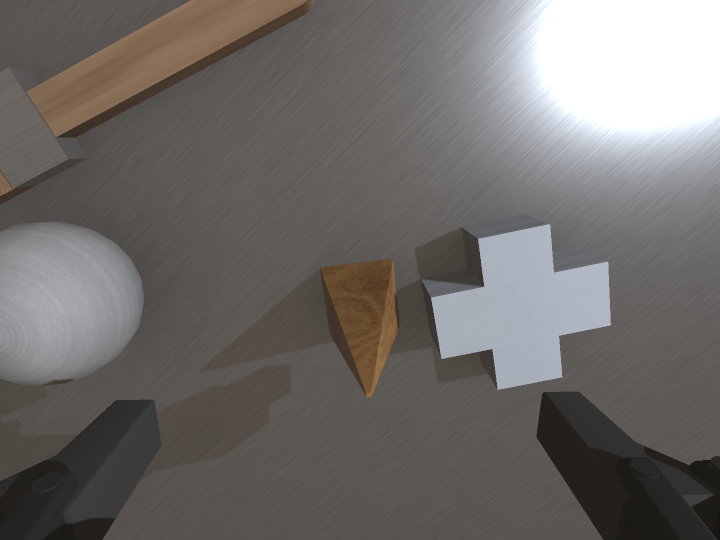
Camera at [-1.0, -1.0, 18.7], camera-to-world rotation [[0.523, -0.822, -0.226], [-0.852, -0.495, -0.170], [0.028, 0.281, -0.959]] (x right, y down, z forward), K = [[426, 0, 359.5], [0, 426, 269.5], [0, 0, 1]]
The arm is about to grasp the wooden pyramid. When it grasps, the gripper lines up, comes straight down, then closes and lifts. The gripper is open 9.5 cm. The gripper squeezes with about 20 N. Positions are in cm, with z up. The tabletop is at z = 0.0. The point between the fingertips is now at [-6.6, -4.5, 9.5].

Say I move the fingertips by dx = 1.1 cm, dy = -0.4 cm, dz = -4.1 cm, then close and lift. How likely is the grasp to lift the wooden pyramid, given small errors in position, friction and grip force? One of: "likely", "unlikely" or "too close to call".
likely
